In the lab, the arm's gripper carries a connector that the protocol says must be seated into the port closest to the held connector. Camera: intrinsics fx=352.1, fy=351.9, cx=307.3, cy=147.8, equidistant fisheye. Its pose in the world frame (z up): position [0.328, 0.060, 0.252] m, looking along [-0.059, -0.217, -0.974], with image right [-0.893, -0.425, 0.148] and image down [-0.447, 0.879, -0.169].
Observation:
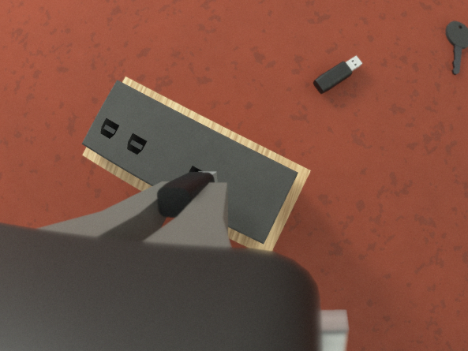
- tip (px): (208, 180)
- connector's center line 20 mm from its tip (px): (193, 189)
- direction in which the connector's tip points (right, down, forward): [0.00, -0.09, 1.00]
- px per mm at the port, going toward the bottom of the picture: 2.2
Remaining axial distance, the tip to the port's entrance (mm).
Can't tell exactly from nearly end-on: probably 0 to 16 mm. A look from the side would settle it.
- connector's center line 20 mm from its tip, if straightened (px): (201, 175)
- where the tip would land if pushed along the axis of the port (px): (210, 181)
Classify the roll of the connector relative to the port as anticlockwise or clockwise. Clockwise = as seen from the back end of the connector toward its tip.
anticlockwise
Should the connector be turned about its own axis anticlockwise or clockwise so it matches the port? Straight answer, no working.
clockwise
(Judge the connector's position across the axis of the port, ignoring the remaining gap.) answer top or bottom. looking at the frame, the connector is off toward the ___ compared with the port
bottom
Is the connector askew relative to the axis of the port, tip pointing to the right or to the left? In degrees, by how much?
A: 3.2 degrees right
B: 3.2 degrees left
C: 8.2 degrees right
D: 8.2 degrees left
C
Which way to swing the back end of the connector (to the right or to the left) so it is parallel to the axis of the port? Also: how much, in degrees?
8.2 degrees right
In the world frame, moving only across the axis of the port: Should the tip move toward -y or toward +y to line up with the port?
+y
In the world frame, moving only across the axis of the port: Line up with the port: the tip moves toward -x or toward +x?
+x
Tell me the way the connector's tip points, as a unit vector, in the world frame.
[-0.02, -0.29, -0.96]
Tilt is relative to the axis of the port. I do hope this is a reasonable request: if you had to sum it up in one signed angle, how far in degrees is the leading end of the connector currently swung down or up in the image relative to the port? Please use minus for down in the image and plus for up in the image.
+15.0°
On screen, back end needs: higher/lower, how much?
Higher, 15.0°
